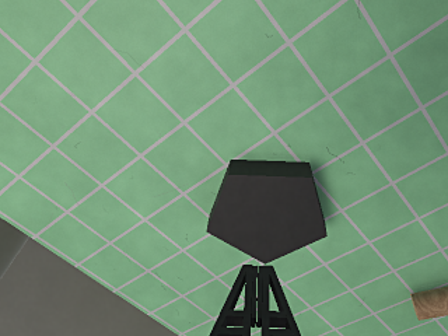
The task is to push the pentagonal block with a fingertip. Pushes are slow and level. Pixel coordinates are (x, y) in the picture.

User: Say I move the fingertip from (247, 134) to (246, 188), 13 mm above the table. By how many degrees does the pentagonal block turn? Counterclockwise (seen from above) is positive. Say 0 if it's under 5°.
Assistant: 6
